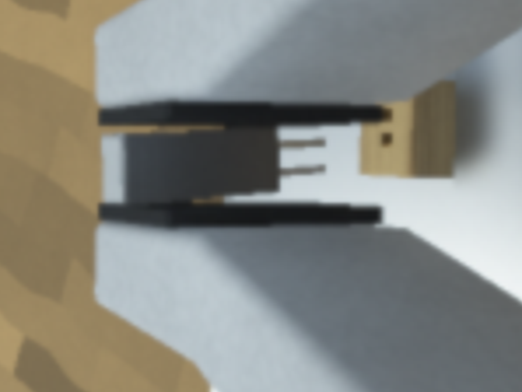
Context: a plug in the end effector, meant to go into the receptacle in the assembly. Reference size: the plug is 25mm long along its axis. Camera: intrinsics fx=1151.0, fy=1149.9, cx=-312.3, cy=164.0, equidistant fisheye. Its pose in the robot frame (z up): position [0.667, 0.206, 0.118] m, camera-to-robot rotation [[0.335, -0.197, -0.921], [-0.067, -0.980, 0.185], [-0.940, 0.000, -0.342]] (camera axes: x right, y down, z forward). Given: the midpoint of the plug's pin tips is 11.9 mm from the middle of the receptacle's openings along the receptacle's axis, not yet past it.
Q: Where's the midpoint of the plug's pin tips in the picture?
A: (323, 155)

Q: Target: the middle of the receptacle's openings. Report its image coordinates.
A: (386, 127)

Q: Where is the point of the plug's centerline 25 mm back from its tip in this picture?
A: (114, 169)

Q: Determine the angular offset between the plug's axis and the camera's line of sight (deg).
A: 47 degrees

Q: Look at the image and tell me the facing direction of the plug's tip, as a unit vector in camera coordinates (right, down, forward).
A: [0.98, -0.05, 0.20]

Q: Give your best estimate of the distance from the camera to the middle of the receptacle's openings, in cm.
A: 12.6 cm

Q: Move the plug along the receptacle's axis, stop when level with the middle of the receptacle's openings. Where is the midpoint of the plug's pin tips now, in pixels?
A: (391, 156)

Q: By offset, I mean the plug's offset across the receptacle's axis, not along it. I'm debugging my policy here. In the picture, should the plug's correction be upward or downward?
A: Upward

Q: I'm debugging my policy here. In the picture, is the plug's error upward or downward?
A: Downward

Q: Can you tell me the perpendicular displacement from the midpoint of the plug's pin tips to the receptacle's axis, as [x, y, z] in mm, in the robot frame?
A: [0.0, 3.1, 0.0]

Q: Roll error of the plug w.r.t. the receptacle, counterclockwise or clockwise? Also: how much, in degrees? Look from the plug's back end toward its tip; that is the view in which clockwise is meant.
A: Hard to tell from this view: probably between 11 degrees clockwise and 23 degrees counterclockwise. I'd look again from closer, or from another side.

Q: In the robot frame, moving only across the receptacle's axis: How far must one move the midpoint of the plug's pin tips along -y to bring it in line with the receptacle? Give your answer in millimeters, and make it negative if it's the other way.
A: -3

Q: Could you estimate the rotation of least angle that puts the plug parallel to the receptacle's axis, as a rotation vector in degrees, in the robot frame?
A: [-1, 9, 0]

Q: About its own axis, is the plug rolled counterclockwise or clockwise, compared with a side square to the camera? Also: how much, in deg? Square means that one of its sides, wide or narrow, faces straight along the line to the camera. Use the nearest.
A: Hard to tell from this view: probably between 19 degrees clockwise and 14 degrees counterclockwise. I'd look again from closer, or from another side.

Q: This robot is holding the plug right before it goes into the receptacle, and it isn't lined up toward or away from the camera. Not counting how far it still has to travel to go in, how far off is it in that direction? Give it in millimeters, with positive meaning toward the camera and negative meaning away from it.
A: +1 mm

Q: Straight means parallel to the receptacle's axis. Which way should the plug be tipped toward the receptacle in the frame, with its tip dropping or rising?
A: dropping

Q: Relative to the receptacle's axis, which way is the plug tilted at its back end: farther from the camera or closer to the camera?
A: Farther

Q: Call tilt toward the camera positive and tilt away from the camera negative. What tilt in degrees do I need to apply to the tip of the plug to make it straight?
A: -8°
